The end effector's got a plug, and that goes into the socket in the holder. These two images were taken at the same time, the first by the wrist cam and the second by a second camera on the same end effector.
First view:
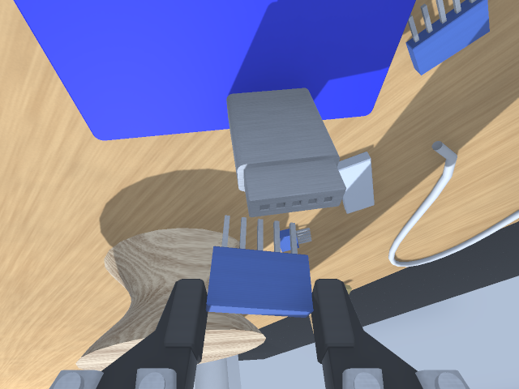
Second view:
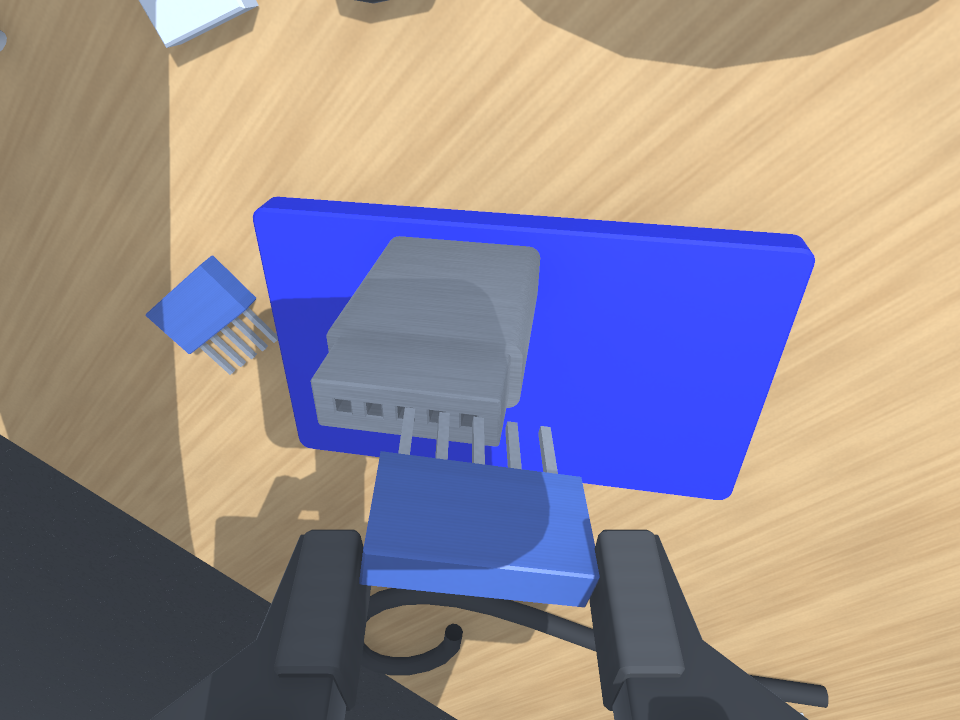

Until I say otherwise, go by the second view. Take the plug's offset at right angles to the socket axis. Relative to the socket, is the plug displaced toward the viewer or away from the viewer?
Toward the viewer
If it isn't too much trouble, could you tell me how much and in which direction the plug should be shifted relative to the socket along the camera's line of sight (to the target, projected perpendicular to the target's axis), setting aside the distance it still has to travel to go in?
6 mm away from the camera
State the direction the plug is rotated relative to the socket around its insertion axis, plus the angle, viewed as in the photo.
clockwise, 10°
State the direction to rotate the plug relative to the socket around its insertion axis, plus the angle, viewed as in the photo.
counterclockwise, 10°
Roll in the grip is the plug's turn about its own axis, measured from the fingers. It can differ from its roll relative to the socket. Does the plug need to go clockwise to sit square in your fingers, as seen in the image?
No
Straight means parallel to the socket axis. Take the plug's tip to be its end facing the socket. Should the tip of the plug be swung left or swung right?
It should be swung right.
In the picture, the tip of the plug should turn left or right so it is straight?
right
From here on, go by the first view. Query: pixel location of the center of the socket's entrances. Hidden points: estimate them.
(297, 203)
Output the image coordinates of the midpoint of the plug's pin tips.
(260, 220)
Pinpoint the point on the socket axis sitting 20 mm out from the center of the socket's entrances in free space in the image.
(315, 264)
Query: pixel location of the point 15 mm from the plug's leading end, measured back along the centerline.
(259, 266)
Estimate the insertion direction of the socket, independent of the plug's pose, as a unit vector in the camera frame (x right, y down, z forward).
[-0.16, -0.79, 0.60]
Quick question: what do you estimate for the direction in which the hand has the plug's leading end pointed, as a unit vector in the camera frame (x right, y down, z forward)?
[0.01, -0.79, 0.61]
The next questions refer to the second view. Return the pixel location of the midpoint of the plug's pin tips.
(477, 421)
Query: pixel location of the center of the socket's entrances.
(404, 414)
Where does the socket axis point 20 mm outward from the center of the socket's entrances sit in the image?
(364, 513)
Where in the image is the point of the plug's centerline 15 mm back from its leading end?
(478, 499)
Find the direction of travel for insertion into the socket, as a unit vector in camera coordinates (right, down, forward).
[0.16, -0.55, 0.82]
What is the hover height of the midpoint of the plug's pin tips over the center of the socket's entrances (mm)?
3 mm
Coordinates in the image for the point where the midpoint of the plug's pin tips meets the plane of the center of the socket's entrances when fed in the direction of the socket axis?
(480, 409)
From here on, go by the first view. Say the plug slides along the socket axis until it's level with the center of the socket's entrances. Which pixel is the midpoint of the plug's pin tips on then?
(258, 213)
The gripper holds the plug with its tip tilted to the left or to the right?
The tip is tilted to the right.
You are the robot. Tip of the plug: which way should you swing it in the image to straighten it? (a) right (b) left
b
